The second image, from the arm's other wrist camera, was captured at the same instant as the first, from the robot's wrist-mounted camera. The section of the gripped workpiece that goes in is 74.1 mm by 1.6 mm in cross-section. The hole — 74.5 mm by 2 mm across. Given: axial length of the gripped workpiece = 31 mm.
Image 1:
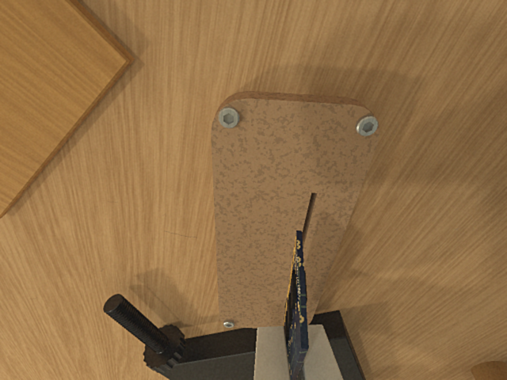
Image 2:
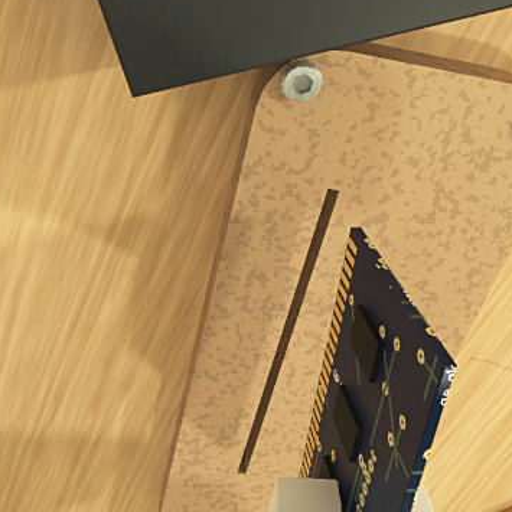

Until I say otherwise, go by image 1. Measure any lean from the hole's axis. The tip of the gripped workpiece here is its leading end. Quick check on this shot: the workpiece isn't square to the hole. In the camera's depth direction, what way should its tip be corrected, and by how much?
Away from the camera, 6°
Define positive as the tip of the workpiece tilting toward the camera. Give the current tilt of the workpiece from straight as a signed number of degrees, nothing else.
6
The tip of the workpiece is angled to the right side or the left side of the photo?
It is angled to the right side.
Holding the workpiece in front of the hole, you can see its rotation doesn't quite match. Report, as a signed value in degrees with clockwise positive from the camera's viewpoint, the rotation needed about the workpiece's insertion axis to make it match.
+4 degrees
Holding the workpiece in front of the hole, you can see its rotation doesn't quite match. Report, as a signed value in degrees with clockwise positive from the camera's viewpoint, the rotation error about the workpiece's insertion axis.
-4 degrees
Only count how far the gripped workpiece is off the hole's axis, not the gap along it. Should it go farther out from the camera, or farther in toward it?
Farther out from the camera, 1.1 mm.
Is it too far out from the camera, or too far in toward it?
Too far in toward the camera, 1.1 mm.
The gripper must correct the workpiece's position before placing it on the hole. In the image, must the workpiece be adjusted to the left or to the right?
To the right
